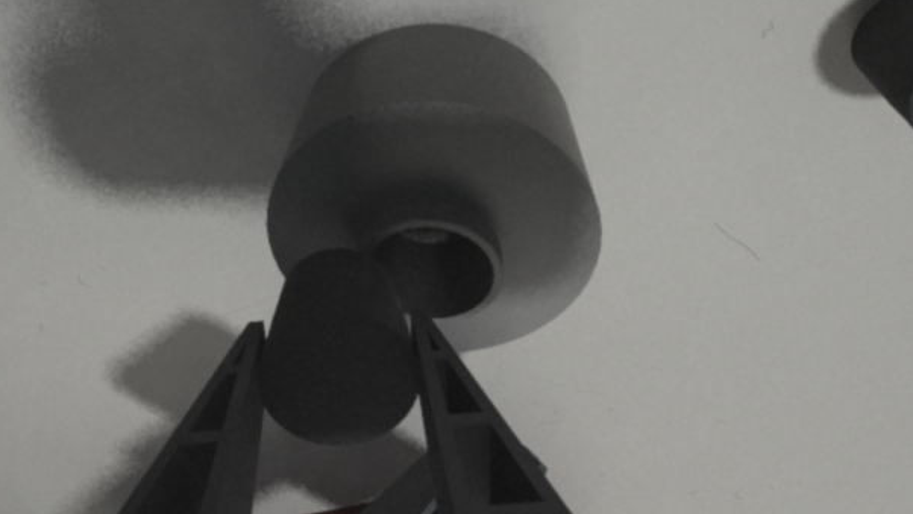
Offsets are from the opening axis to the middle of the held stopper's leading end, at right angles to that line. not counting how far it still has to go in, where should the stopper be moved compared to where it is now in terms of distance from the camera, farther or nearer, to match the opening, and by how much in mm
nearer, 3.1 mm

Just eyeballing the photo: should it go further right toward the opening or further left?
It should go further right.

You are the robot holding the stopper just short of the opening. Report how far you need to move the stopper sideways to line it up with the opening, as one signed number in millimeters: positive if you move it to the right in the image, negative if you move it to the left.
+21.0 mm

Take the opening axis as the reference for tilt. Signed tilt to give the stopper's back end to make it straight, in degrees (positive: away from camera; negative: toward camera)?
+15°

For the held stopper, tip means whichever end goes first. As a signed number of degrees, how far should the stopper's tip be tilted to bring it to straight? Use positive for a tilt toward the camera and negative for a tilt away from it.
+15°

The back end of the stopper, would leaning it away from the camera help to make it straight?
Yes

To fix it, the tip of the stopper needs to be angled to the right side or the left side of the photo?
It needs to be angled to the right side.

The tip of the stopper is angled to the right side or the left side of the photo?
It is angled to the left side.

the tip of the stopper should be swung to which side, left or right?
right
